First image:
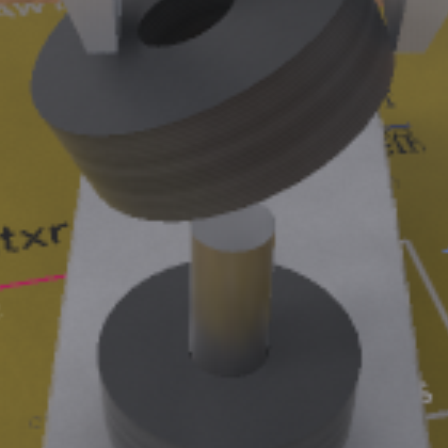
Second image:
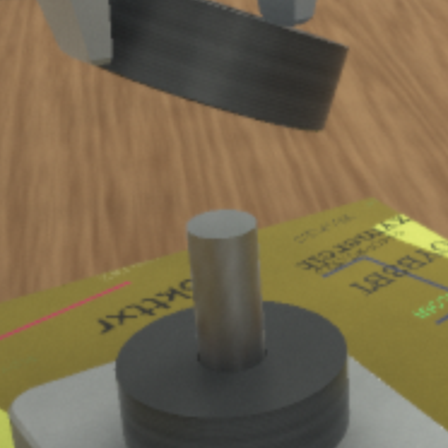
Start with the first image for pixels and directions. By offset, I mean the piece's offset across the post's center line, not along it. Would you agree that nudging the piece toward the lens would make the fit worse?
Yes

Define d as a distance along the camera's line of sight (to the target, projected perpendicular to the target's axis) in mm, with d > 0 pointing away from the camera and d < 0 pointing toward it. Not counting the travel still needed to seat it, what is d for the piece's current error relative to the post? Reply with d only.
-2

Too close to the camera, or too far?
Too close.

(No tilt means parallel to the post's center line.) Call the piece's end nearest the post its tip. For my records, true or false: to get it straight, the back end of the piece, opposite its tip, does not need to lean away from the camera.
False

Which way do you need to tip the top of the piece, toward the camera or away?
away

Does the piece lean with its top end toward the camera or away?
toward

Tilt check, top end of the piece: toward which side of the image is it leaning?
Left

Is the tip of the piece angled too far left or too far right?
Too far right

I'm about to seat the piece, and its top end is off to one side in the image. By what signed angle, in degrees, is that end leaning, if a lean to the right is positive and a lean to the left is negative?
-25°
